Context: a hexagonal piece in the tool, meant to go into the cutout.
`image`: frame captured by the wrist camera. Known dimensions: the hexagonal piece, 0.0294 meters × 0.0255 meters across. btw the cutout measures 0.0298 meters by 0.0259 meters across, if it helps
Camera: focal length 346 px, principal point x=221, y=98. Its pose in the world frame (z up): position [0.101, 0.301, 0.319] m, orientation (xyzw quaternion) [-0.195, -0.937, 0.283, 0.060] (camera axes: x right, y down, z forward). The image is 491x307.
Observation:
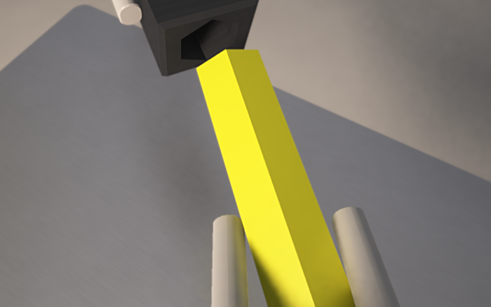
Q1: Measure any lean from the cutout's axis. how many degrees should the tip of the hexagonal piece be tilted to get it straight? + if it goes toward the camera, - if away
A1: +1.9°

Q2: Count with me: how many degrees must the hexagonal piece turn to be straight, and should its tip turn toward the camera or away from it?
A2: 1.9 degrees, toward the camera.

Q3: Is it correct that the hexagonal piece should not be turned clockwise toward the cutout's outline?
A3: No

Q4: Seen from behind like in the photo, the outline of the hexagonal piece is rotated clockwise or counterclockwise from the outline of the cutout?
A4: counterclockwise

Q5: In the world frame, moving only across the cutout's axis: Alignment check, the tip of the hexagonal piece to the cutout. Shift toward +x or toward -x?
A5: +x

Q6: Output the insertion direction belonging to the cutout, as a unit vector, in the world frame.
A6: [0.00, -0.99, 0.17]

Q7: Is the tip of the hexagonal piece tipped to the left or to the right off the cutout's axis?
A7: Right

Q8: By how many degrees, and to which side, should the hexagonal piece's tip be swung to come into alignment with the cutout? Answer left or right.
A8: 6.6 degrees, left

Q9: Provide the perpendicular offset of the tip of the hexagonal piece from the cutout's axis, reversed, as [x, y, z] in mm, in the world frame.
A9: [2.4, -0.1, -0.7]

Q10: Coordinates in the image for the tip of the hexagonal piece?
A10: x=228, y=67

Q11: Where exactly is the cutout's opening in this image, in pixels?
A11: x=209, y=41

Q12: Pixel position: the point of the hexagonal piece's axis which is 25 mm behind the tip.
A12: x=247, y=122

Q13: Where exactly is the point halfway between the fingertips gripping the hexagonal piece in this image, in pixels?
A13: x=287, y=221

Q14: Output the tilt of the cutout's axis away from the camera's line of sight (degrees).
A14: 59.5°

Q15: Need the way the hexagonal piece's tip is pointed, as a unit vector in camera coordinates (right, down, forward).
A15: [-0.28, -0.88, 0.38]

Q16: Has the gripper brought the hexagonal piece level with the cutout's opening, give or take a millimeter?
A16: No

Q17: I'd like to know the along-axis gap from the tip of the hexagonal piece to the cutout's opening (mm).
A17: 15.0 mm

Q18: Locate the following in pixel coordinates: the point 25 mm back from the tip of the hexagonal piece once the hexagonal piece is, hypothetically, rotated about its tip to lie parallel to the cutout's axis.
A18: x=254, y=119

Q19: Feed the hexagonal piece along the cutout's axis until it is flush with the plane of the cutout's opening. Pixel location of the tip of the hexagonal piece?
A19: x=214, y=38
